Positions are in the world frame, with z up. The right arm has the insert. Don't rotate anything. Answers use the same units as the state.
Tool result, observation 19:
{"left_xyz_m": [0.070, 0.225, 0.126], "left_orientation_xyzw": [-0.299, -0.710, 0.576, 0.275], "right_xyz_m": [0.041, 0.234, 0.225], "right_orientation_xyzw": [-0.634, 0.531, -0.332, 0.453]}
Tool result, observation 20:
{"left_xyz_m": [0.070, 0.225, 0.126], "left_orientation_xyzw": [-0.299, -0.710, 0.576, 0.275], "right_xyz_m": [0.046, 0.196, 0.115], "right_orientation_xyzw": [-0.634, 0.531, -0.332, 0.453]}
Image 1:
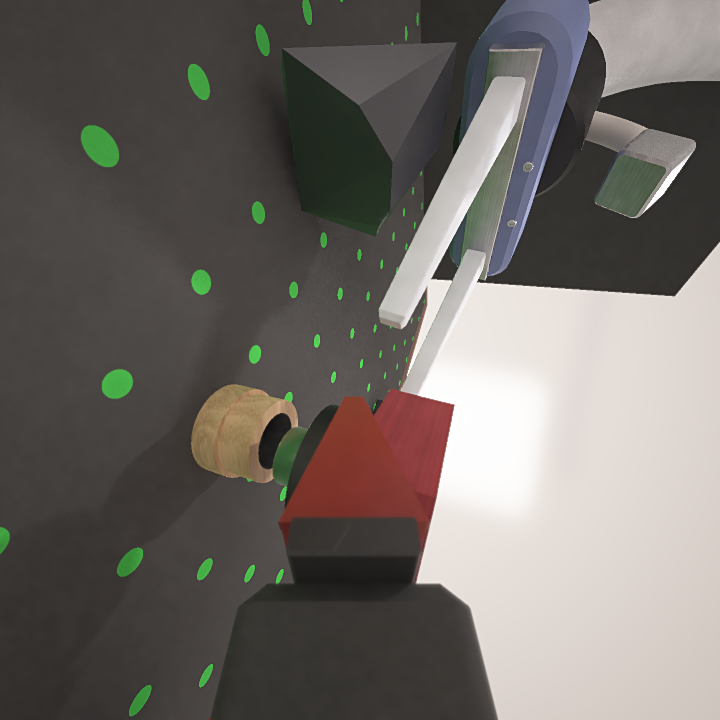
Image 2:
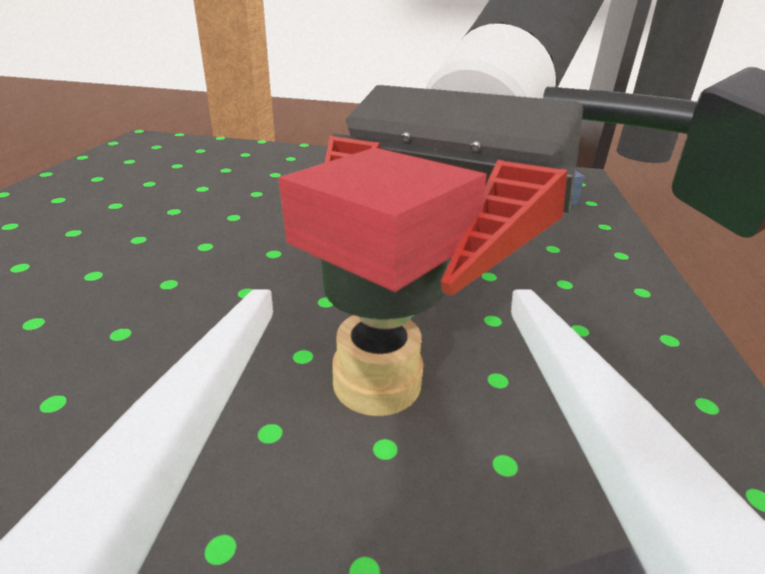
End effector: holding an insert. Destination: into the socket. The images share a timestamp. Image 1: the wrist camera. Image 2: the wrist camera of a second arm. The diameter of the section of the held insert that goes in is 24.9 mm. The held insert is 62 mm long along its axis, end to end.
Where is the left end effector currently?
[0.070, 0.225, 0.126]
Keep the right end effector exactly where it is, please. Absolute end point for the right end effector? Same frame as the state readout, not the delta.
[0.046, 0.196, 0.115]
